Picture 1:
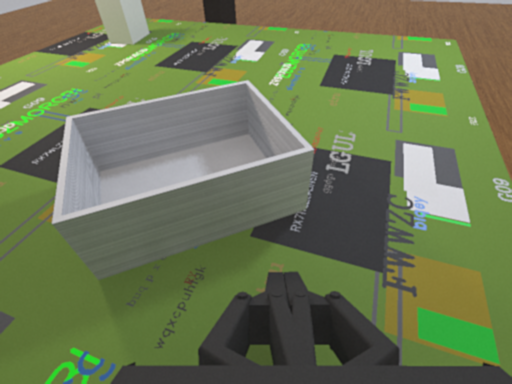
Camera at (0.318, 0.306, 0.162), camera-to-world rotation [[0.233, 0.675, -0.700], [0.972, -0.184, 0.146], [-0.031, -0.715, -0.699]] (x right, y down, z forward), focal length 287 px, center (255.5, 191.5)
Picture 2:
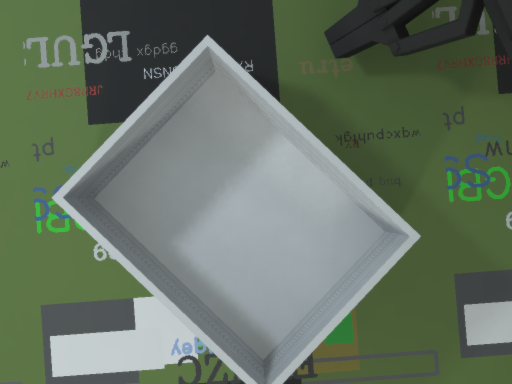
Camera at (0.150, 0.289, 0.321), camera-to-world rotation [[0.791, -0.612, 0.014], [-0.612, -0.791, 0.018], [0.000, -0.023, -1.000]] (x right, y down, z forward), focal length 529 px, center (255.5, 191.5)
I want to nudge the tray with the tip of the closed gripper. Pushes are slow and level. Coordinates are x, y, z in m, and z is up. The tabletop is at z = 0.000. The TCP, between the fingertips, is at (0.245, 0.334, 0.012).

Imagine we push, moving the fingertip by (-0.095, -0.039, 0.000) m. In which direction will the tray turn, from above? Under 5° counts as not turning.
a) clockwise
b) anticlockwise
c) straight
c
